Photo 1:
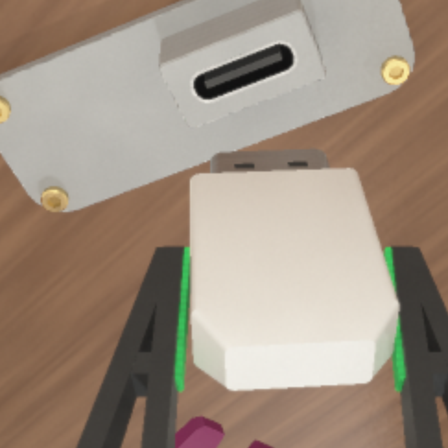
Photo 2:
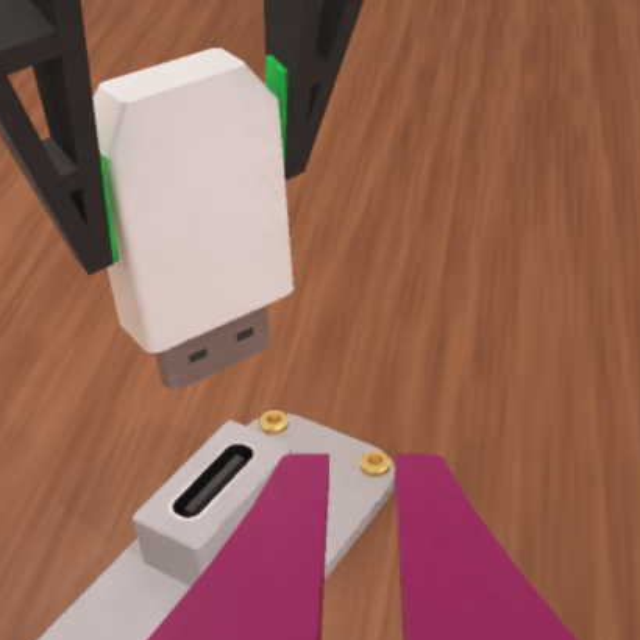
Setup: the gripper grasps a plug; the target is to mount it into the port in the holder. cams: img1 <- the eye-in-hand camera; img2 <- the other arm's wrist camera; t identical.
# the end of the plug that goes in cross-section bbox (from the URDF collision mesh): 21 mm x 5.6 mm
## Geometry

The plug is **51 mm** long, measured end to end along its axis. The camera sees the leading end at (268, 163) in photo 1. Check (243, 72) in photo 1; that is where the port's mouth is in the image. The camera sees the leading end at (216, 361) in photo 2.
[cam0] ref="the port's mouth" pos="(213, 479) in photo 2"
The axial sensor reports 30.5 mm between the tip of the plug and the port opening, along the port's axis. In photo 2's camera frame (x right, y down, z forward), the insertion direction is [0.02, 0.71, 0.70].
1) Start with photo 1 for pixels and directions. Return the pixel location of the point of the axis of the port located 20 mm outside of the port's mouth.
(248, 118)

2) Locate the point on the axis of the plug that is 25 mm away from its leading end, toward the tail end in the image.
(281, 246)

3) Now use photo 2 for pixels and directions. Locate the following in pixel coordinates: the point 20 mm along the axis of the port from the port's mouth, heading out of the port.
(199, 403)

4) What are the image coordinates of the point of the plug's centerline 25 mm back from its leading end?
(197, 236)

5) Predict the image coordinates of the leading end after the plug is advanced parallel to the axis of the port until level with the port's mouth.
(236, 482)

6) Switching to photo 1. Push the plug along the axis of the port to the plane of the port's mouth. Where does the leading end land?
(258, 86)

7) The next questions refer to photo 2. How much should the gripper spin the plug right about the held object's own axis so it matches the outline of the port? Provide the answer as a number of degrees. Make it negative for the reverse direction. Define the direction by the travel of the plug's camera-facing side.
22

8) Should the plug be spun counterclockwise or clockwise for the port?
Counterclockwise

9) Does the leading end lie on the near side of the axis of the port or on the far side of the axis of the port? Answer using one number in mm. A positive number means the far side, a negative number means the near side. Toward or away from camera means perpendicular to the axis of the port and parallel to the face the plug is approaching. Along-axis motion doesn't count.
-1.8

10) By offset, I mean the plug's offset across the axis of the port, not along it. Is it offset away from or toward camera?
Toward

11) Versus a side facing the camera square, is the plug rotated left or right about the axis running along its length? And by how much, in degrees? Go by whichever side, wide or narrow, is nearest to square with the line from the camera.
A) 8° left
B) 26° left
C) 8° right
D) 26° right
D

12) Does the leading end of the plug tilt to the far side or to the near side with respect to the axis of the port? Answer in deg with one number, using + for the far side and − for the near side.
0

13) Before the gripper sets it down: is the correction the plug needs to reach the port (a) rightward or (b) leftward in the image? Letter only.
b

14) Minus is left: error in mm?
4.2 mm

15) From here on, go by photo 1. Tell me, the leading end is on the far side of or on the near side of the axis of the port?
far side

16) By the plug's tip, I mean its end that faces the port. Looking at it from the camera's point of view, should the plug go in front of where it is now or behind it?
front
